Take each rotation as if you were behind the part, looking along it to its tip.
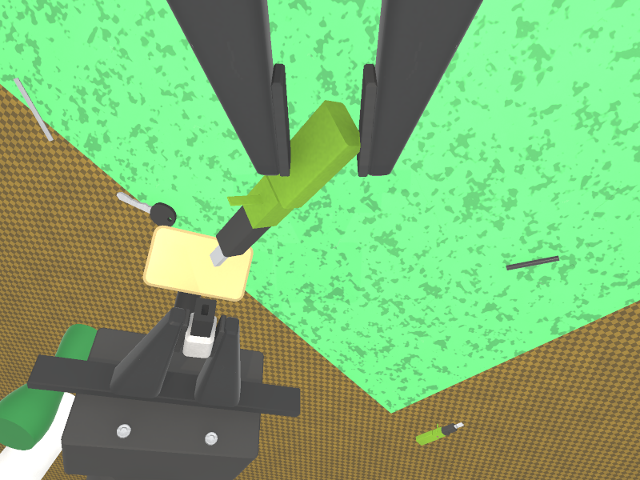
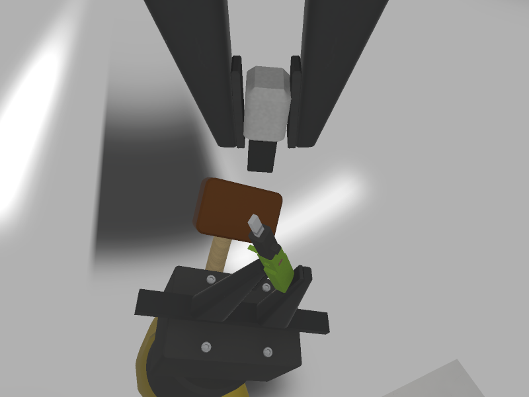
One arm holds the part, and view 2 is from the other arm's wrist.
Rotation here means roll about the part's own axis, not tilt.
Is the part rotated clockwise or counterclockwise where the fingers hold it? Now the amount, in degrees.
31 degrees counterclockwise
